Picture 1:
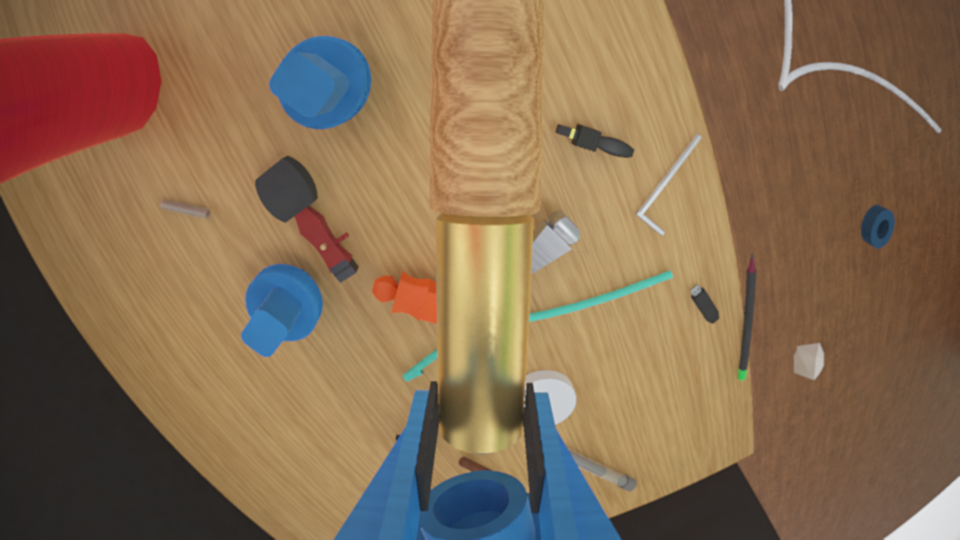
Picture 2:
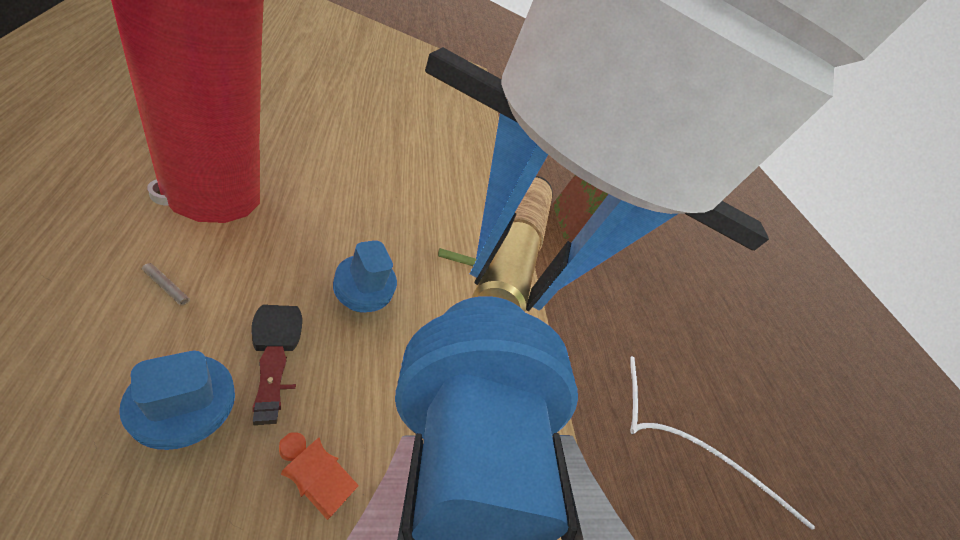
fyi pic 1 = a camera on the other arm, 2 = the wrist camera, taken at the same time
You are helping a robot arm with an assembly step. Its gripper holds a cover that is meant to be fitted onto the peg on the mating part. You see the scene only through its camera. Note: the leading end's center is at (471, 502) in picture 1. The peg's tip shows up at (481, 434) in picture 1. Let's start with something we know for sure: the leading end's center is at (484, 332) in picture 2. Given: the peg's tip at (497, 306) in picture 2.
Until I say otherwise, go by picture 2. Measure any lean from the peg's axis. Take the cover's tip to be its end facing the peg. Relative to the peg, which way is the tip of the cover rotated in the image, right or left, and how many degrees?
Left, 14 degrees
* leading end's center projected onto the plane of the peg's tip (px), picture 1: (471, 443)
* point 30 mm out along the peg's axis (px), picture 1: (479, 508)
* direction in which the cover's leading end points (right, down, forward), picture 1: [-0.22, -0.96, -0.18]
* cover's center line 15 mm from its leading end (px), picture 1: (481, 536)
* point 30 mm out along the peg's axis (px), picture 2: (481, 358)

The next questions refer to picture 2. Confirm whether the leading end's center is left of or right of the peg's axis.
left

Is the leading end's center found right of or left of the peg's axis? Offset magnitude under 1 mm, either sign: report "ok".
left
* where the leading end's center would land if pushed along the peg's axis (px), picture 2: (497, 296)

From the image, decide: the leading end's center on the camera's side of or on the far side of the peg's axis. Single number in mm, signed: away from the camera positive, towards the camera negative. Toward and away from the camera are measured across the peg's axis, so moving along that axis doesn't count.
-5.2

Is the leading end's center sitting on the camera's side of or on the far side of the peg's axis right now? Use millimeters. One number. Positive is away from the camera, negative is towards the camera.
-5.2
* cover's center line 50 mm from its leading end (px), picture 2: (488, 476)

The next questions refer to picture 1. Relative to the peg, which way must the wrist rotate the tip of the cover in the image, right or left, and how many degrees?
Right, 13 degrees
